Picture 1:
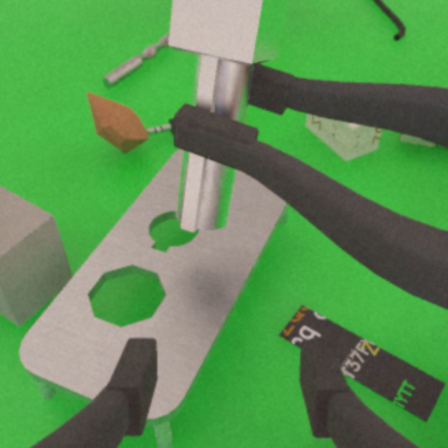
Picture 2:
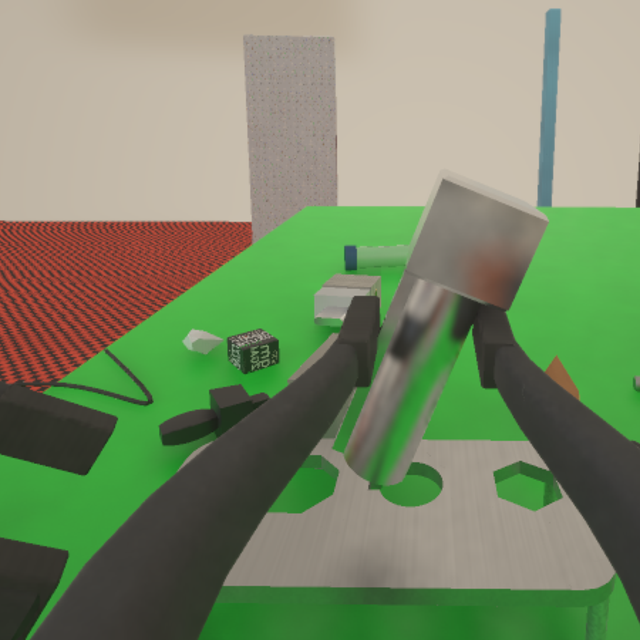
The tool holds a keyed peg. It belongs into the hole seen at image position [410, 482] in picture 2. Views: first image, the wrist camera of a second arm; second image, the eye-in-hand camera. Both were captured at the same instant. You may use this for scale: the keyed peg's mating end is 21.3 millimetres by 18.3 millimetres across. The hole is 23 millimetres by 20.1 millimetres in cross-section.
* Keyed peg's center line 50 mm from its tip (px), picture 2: (445, 294)
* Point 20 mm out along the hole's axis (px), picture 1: (170, 190)

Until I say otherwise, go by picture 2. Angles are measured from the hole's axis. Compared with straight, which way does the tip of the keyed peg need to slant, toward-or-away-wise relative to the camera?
Toward the camera

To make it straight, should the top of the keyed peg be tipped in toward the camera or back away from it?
It should be tipped 2 degrees back away from the camera.

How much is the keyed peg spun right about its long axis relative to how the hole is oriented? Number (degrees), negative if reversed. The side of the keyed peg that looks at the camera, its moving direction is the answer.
0
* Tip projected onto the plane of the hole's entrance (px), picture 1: (203, 257)
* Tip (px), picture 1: (202, 218)
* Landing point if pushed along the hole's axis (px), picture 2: (375, 525)
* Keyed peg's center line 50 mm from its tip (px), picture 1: (223, 70)

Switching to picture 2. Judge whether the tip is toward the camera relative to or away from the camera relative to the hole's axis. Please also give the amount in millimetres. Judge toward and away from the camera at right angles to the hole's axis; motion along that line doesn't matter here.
Toward, 17 mm

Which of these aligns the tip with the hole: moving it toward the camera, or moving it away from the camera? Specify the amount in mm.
Away, 17 mm
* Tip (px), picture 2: (375, 459)

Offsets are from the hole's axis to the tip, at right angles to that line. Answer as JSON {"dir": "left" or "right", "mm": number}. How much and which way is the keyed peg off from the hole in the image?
{"dir": "left", "mm": 10}

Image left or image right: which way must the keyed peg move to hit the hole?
Image right
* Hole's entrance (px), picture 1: (173, 228)
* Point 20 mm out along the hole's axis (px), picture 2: (411, 423)
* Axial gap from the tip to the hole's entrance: 20 mm

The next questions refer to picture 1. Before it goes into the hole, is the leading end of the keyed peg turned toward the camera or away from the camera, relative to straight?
toward
